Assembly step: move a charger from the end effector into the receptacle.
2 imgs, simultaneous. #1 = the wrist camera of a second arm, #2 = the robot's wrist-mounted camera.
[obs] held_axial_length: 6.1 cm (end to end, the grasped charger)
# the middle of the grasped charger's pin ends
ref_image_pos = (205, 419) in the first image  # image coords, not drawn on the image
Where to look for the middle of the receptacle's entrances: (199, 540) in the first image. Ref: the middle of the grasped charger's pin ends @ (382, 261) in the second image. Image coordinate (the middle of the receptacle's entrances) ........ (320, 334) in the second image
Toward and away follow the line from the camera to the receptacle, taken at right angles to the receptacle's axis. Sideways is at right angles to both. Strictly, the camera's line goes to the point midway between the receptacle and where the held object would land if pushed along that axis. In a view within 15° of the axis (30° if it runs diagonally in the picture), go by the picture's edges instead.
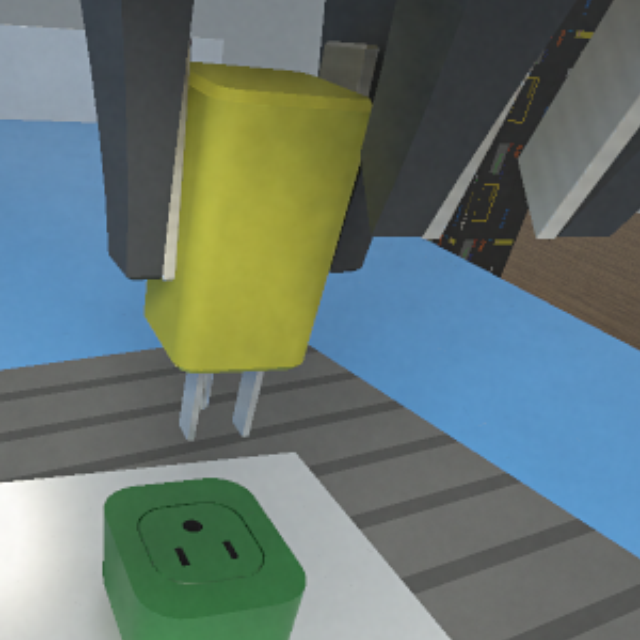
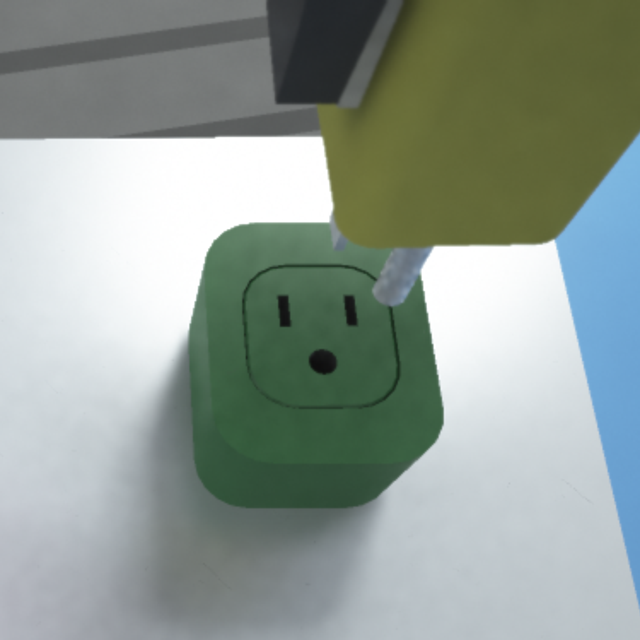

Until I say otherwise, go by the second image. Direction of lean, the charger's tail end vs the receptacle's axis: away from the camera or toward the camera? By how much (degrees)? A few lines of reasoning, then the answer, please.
If it were straight, the charger would be seen about 41° from end-on
It's seen about 43° from end-on
Its tail end leans 43 - 41 = 2° away from the camera, so its tip points toward the camera
Answer: away, 2 degrees
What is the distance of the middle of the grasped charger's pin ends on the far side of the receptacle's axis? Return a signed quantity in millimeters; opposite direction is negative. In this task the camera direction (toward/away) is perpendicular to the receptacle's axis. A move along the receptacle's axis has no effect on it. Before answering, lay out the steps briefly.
The second image: tip at (382, 261), receptacle at (320, 334)
The first image: tip at (205, 419), receptacle at (199, 540)
Let g be the gap along the axis, d the offset away from the second image's camera, and s the offset to the right in the second image
s ≈ 3.2 mm
In the second image it looks 12.9 mm out along the axis: 0.58 g + 0.82 d - 0.01 s = 12.9
In the first image it looks 27.2 mm out along the axis: 0.78 g - 0.62 d + 0.07 s = 27.2
Solving: g = 30.2 mm, d = -5.6 mm
Answer: -5.6
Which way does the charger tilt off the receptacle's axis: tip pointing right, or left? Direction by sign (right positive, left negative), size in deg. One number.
3
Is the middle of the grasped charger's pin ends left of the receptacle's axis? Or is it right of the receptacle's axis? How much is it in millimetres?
right, 3.2 mm
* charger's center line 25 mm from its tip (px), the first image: (226, 308)
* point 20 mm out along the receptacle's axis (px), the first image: (209, 472)
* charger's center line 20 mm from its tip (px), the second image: (436, 152)
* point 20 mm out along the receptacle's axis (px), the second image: (355, 268)
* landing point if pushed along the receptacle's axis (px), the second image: (323, 363)
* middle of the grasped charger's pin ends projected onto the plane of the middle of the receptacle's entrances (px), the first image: (191, 525)
